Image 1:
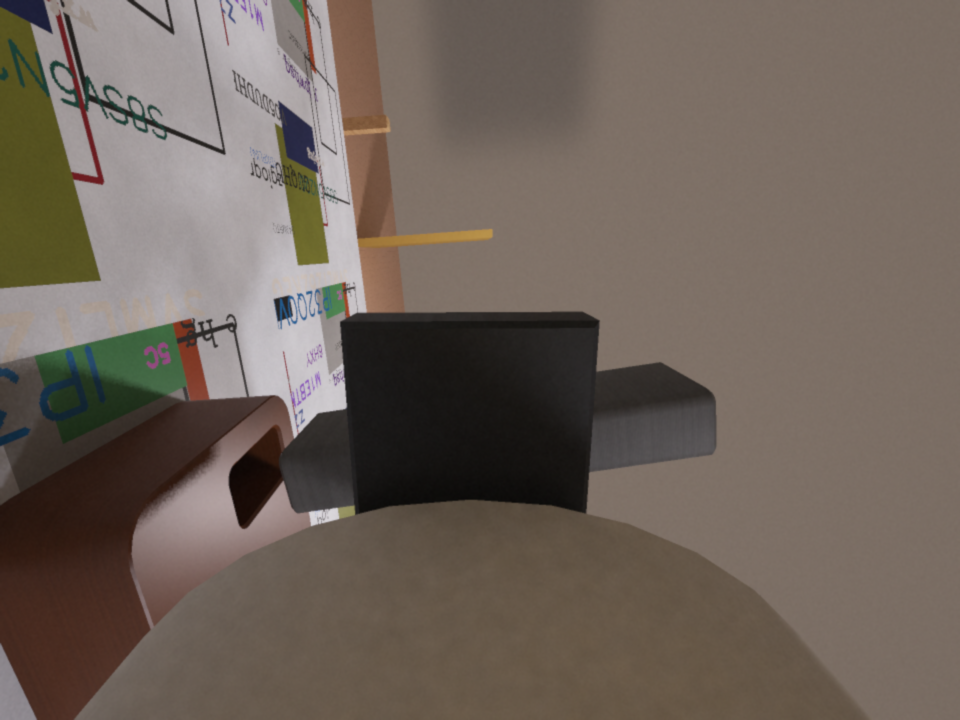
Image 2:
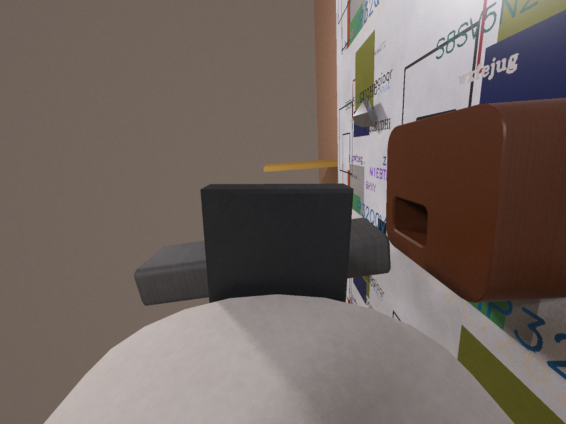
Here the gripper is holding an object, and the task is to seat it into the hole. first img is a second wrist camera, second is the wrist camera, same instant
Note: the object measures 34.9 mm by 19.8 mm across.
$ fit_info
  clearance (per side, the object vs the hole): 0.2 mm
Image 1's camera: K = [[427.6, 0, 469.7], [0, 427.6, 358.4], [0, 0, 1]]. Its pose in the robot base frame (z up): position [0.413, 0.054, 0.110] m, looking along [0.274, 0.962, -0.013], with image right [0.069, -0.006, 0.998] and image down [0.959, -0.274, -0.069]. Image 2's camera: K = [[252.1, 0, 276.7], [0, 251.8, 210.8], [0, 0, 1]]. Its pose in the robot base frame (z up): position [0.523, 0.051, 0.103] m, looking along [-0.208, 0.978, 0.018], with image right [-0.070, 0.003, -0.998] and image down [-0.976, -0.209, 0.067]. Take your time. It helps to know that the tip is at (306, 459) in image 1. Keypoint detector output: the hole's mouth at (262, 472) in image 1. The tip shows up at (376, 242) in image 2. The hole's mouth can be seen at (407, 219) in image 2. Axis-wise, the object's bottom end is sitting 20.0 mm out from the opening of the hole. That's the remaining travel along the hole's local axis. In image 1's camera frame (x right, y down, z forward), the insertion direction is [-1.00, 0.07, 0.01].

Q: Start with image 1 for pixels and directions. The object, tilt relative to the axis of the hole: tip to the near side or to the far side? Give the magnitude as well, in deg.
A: 2° to the far side
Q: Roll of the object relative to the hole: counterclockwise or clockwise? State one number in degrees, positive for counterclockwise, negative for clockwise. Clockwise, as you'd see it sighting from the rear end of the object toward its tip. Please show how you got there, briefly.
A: Across its tip, its midline runs from (299, 433) to (312, 483)
Matched to the hole, that would run from (299, 434) to (313, 483)
So it's rolled about 2° clockwise
Answer: -2
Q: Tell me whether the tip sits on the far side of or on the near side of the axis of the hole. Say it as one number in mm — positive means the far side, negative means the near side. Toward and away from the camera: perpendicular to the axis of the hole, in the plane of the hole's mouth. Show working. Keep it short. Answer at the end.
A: Image 1: tip at (306, 459), hole at (262, 472)
Image 2: tip at (376, 242), hole at (407, 219)
Let g be the gap along the axis, d the offset away from image 1's camera, and s the offset downward in image 1
s ≈ -3.3 mm
In image 1 it looks 12.4 mm out along the axis: 0.89 g + 0.45 d + 0.01 s = 12.4
In image 2 it looks 10.7 mm across the axis (down is positive): -0.7 d - 0.72 s = 10.7
Solving: g = 20.0 mm, d = -11.9 mm
Answer: -11.9
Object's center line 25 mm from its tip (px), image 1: (384, 447)
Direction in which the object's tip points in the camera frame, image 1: [-0.99, 0.15, 0.03]
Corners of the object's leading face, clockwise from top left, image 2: (365, 218), (389, 237), (391, 272), (367, 246)
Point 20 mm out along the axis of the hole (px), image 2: (370, 222)
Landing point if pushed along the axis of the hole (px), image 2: (415, 239)
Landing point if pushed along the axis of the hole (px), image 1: (243, 463)
